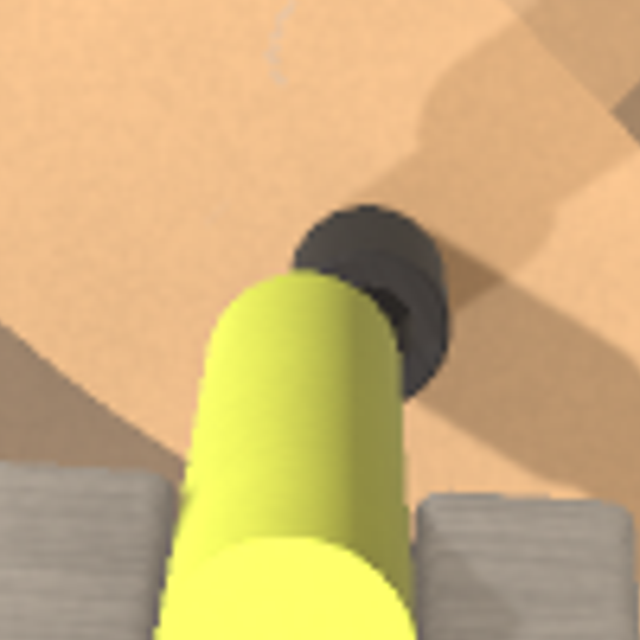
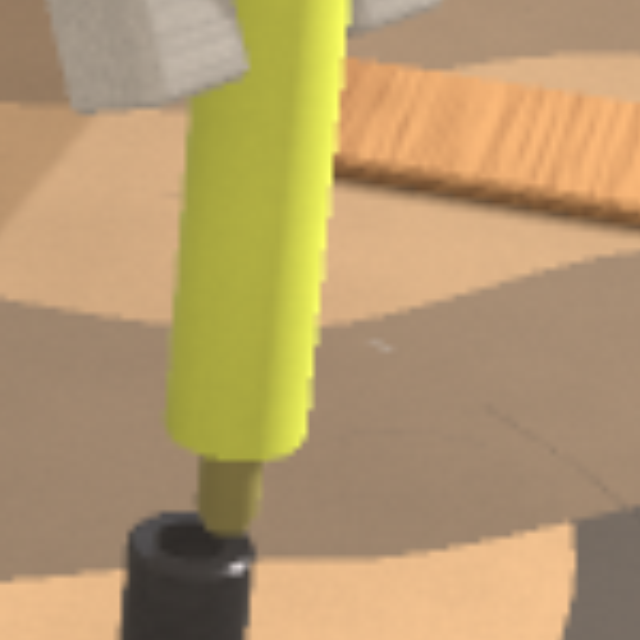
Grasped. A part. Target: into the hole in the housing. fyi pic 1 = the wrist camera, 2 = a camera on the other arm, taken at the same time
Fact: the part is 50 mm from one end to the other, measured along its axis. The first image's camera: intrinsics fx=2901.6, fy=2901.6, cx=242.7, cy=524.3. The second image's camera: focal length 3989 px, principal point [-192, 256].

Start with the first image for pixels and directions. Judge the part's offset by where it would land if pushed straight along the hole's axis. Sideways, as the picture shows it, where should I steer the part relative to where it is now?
Further right
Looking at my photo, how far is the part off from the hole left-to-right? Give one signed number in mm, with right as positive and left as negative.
-3 mm
